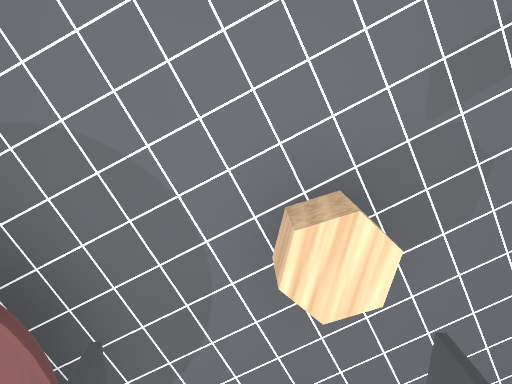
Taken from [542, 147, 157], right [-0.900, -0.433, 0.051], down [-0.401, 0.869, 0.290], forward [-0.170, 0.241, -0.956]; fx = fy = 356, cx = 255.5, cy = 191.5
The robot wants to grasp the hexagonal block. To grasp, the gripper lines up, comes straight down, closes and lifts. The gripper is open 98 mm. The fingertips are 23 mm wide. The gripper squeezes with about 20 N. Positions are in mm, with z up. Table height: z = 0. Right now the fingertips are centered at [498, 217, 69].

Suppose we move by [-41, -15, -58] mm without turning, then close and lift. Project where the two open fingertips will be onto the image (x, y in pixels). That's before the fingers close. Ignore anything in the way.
[247, 278] and [452, 274]

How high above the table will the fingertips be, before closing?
10 mm

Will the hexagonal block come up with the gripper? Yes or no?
Yes

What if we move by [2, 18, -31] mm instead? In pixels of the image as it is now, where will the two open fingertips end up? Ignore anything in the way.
[114, 342] and [359, 336]
